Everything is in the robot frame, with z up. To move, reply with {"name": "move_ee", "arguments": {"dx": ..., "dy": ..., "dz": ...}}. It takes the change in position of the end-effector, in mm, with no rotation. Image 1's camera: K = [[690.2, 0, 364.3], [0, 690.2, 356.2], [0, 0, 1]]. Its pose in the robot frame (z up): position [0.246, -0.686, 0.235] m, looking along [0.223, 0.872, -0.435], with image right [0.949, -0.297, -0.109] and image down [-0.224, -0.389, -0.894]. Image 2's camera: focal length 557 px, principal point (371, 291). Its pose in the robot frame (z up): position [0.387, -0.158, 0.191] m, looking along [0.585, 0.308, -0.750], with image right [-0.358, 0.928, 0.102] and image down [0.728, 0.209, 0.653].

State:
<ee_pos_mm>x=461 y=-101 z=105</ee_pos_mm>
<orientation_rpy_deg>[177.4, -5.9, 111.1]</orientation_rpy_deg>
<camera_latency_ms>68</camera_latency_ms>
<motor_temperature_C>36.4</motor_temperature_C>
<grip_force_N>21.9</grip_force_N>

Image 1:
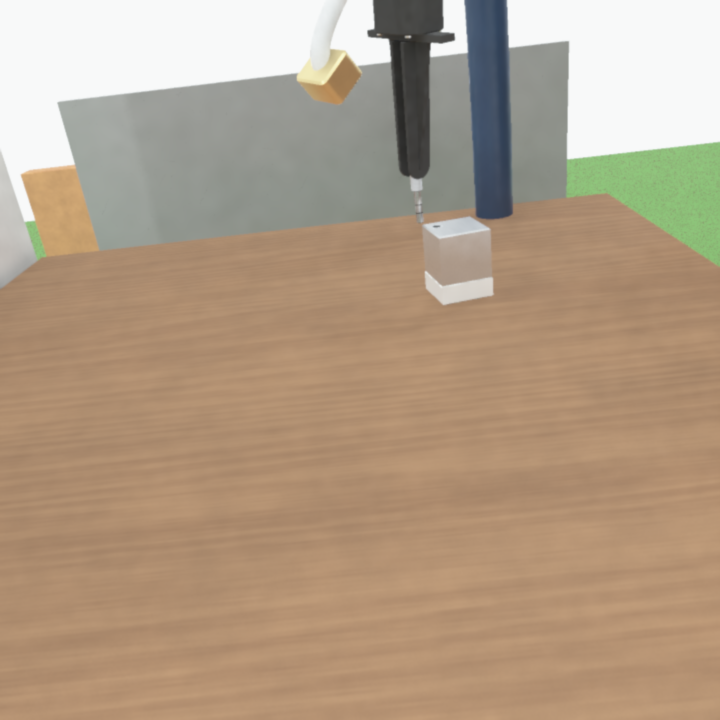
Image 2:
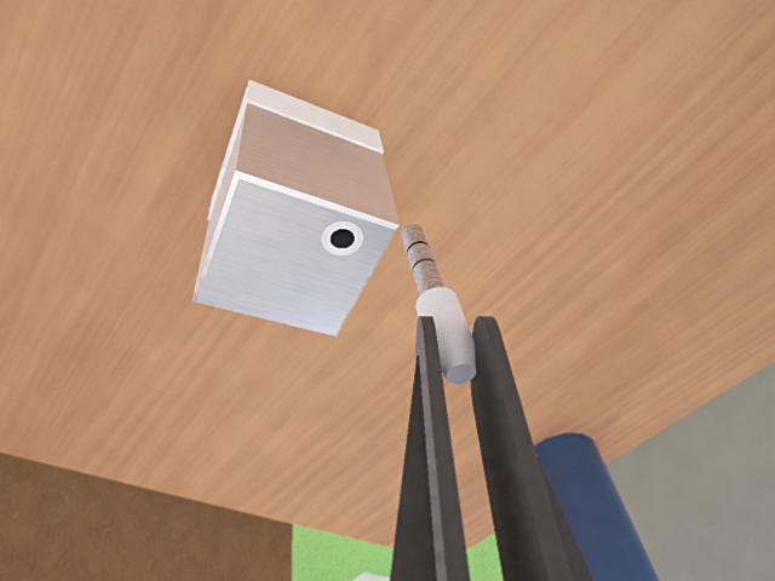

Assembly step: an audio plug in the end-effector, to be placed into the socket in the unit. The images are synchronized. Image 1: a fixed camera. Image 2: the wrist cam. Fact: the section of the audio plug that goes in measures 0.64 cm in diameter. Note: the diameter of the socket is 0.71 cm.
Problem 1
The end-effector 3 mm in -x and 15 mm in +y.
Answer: {"name": "move_ee", "arguments": {"dx": -3, "dy": 15, "dz": 0}}

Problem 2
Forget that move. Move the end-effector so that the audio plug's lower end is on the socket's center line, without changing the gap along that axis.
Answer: {"name": "move_ee", "arguments": {"dx": 9, "dy": -17, "dz": 0}}

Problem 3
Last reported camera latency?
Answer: 68 ms
